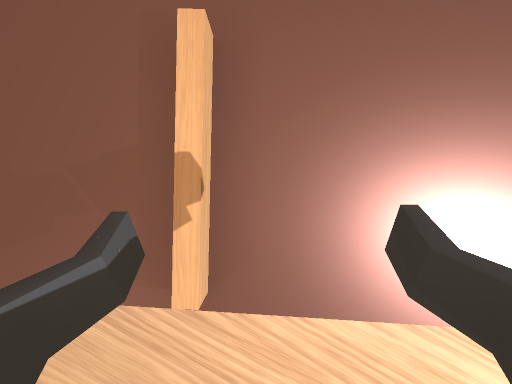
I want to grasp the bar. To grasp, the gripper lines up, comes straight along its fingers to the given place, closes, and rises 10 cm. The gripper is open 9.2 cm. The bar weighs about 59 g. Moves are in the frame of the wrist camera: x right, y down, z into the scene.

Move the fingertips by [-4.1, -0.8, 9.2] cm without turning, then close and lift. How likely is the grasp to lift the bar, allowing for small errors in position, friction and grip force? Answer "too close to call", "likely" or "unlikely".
likely

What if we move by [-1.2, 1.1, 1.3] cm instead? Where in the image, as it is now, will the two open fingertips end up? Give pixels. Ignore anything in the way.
[122, 257] and [347, 252]

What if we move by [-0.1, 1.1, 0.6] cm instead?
[140, 260] and [380, 255]
